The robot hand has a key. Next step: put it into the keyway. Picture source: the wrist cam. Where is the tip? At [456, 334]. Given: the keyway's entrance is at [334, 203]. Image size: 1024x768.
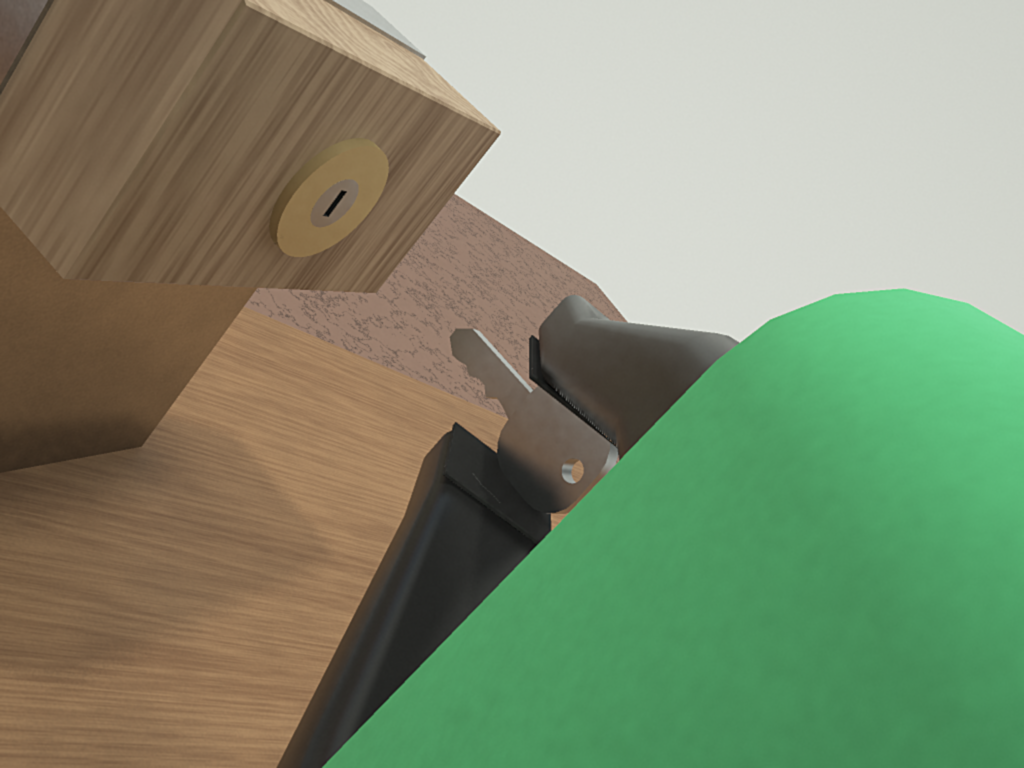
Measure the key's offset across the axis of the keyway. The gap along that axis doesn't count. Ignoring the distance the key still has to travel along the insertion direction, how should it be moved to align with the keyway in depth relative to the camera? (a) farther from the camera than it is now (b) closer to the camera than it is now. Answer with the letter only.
a
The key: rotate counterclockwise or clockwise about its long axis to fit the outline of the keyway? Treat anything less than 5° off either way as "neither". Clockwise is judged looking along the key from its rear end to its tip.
neither
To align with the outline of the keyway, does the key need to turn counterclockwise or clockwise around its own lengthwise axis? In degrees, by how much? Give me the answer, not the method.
counterclockwise, 1°
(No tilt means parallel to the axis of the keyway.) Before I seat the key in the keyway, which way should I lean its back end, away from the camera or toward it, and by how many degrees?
Away from the camera, by 20 degrees.
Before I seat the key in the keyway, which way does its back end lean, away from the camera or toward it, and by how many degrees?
Toward the camera, by 20 degrees.
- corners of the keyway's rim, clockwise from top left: [341, 189], [347, 191], [328, 216], [322, 215]
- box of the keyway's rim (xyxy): [322, 189, 347, 216]
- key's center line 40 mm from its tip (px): [591, 487]
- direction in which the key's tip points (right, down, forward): [-0.57, -0.63, 0.53]
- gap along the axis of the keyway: 42.5 mm
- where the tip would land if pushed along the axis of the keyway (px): [306, 182]
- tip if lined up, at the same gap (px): [474, 344]
